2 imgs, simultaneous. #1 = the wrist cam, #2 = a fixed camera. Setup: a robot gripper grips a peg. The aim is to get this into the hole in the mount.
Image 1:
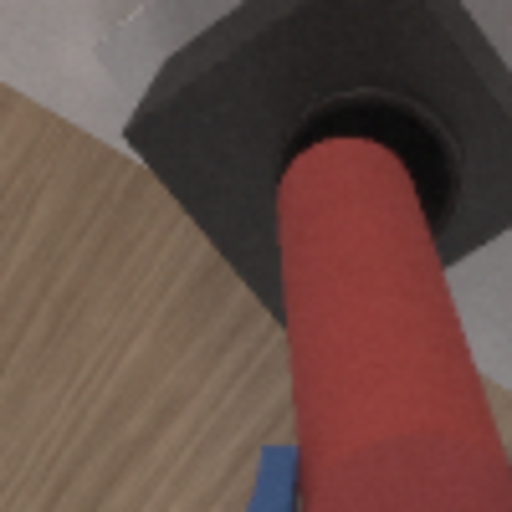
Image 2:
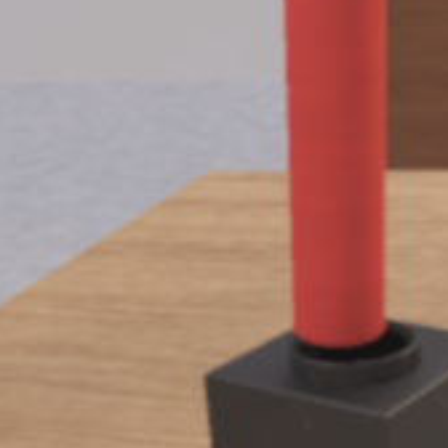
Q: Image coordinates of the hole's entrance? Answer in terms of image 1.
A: (368, 184)
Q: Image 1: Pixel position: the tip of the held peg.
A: (346, 203)
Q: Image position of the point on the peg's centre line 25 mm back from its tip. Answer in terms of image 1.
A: (355, 248)
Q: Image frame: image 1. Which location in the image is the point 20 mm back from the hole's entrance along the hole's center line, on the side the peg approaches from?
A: (366, 220)
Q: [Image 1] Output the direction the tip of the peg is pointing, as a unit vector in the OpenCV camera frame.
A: [-0.11, -0.52, 0.85]
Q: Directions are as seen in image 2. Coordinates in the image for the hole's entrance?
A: (353, 339)
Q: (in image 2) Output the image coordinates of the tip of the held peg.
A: (339, 325)
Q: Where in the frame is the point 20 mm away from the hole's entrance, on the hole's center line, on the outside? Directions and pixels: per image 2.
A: (348, 275)
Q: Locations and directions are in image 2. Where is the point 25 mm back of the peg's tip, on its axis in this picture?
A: (338, 248)
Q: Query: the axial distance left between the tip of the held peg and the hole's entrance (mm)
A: 3.4
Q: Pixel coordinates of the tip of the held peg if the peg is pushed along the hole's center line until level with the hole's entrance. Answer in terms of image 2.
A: (340, 336)
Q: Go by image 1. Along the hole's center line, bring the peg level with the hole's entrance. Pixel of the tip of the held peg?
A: (346, 196)
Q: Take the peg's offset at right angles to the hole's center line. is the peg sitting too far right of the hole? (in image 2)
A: no
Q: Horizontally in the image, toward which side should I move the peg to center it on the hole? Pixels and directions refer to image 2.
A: The right.
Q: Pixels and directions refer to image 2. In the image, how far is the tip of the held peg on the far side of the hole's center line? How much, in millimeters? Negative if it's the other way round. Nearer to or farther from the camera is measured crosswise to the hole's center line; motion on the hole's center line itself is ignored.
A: 3.4
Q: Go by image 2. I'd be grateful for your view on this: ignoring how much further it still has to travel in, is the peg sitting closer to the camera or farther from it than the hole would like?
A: farther
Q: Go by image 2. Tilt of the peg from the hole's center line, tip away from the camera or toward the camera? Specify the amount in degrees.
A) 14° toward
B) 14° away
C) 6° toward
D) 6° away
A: D
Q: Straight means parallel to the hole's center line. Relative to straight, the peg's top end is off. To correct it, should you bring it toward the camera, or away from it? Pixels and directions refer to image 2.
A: away
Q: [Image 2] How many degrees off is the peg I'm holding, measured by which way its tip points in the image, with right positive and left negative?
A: -3°
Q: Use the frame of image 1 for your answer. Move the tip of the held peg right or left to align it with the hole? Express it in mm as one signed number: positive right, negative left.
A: 4.1
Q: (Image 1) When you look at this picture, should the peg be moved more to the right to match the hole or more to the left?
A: right
